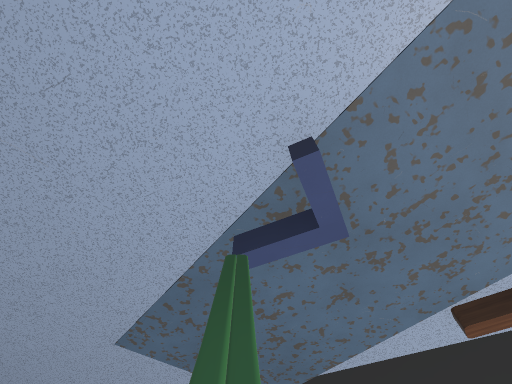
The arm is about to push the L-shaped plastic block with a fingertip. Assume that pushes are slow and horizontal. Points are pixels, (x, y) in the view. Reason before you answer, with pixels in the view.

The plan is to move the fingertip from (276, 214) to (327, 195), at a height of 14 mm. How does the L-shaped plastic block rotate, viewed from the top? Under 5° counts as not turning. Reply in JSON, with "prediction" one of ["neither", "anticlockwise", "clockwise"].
Center of mass: (297, 216)
Looking along the push, its line passes 10 mm left of the center of mass.
Pushing on the left turns it clockwise.
Answer: {"prediction": "clockwise"}
